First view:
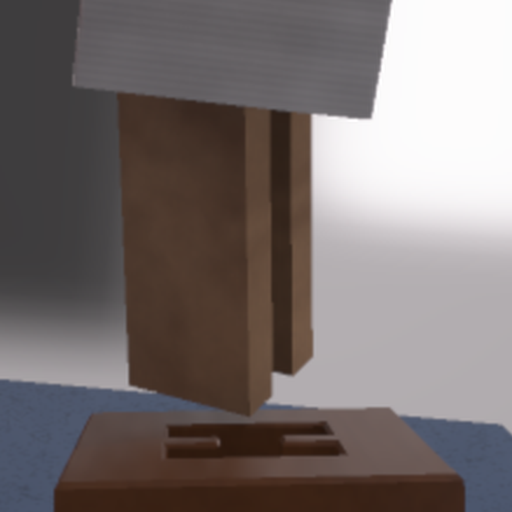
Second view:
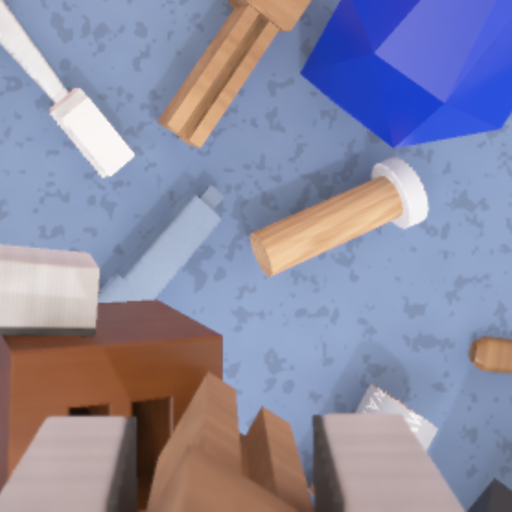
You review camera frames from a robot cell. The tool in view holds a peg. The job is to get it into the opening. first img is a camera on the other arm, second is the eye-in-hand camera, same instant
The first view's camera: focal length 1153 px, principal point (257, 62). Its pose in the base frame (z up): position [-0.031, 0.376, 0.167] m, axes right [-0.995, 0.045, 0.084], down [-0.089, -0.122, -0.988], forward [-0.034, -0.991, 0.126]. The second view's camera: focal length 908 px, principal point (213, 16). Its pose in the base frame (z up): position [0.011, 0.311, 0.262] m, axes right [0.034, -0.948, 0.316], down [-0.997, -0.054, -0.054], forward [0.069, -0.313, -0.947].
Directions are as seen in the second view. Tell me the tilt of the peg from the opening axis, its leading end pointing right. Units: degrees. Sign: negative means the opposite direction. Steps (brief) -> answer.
Leading end at (224, 440)
20 mm back along its center line: (225, 496)
If it were straight, that would be at (288, 497)
The difference has a component of 60.0 px left
At about 9.07 px/mm, that's 60.0 / 9.07 = 6.6 mm
Its tail end leans asin(6.6 / 20) = 19° that way, so its leading end points right
Answer: 19
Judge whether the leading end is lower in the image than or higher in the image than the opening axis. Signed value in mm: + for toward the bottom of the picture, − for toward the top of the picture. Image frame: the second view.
-1.9
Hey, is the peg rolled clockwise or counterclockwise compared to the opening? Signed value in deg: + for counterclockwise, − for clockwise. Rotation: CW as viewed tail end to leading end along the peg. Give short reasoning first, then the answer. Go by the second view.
Across its leading end, its midline runs from (183, 414) to (265, 467)
Matched to the opening, that would run from (176, 441) to (272, 440)
So it's rolled about 32° clockwise
Answer: -32
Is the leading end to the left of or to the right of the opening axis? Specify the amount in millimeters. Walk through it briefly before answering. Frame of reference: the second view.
Leading end at (224, 440), opening at (120, 458)
Gap along the axis ≈ 3.5 mm
Pushed straight in, it lands at (215, 432)
Its miss has a component of 94.8 px right
Scale that way ≈ 7.68 px/mm
Offset = 94.8 / 7.68 = 12.3 mm
Answer: right, 12.3 mm
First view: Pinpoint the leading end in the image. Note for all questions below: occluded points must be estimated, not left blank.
(222, 371)
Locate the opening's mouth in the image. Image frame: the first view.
(250, 438)
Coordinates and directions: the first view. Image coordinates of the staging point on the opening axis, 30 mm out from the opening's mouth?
(247, 59)
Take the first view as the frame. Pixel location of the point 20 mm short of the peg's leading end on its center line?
(218, 156)
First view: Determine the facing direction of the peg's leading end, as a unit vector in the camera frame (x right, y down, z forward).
[0.01, 0.98, 0.21]
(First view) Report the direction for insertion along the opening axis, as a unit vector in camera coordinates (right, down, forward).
[0.01, 0.99, -0.13]
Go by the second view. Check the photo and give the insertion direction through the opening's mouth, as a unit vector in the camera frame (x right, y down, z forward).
[-0.32, 0.15, 0.94]
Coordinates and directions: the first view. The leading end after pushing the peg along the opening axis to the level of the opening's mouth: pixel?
(223, 412)
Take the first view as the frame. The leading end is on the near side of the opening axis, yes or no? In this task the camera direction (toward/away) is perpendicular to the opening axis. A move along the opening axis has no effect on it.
no
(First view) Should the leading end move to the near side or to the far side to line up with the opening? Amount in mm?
near side, 12.3 mm
